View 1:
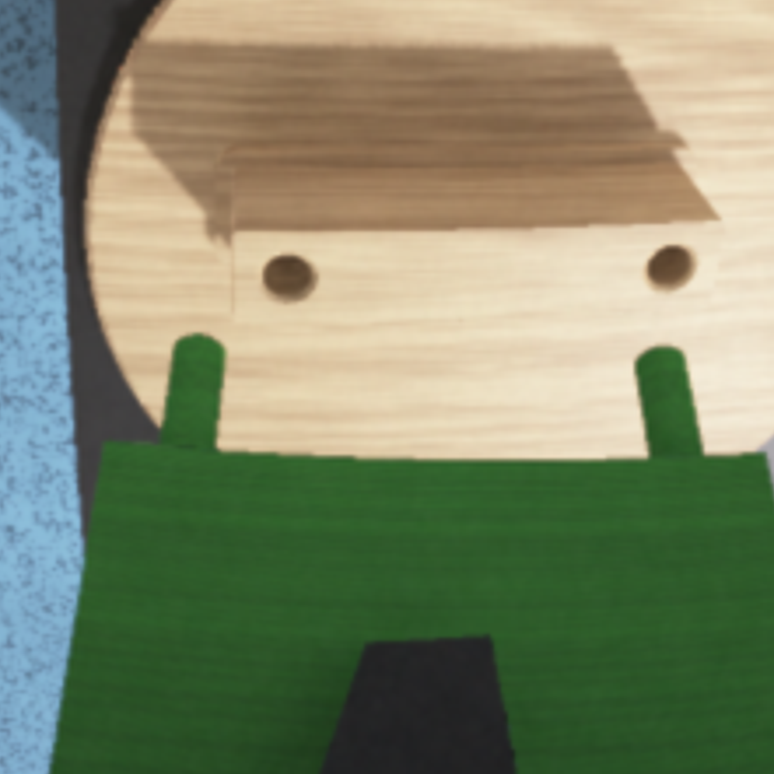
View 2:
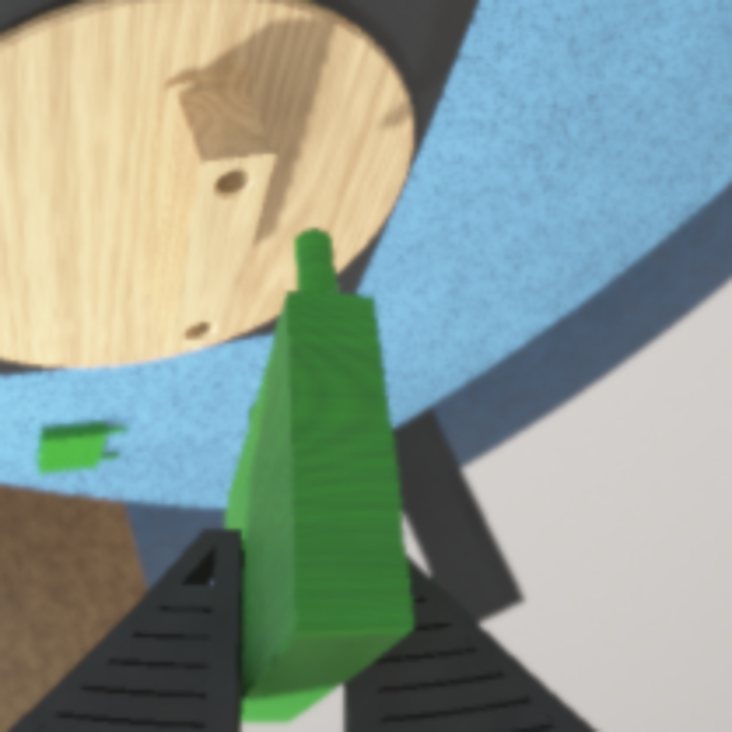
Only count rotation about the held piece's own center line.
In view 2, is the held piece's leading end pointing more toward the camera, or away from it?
away
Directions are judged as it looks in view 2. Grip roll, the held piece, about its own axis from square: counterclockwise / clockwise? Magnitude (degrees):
clockwise, 11°
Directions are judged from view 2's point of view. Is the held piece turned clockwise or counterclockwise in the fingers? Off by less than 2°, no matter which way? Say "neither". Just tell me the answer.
clockwise
